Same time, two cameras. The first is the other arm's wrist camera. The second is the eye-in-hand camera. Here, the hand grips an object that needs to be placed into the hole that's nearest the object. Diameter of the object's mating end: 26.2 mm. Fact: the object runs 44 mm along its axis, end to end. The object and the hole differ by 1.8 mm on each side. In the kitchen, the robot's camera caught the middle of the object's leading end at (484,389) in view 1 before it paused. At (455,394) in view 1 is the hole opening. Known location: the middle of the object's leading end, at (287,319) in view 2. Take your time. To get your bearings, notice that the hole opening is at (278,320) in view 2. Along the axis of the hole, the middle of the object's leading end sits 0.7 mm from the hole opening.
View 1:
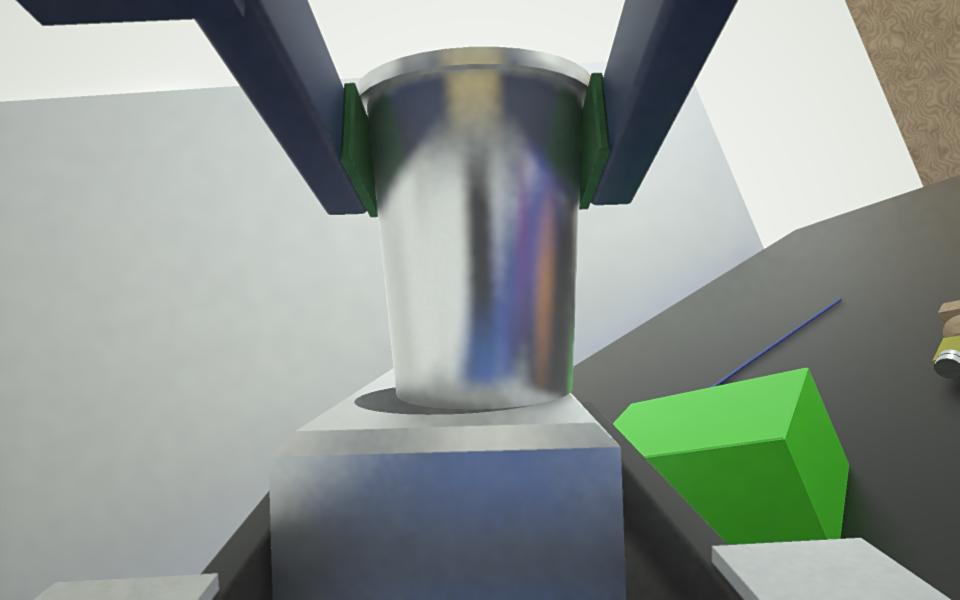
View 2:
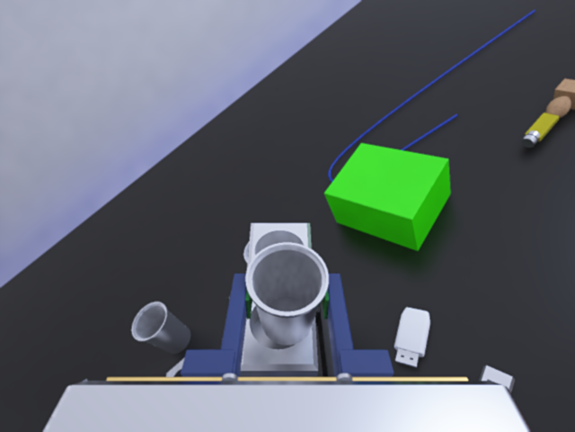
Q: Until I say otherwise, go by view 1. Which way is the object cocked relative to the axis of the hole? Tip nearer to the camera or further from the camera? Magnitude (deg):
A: Further, 3 degrees
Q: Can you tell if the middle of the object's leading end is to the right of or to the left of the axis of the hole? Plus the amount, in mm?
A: Right, 4.3 mm
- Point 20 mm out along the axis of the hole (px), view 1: (451,262)
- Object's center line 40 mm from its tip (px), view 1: (475,120)
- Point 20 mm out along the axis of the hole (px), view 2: (277,301)
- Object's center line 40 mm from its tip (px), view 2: (287,280)
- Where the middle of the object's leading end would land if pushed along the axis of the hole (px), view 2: (287,320)
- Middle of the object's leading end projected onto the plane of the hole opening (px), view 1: (484,393)
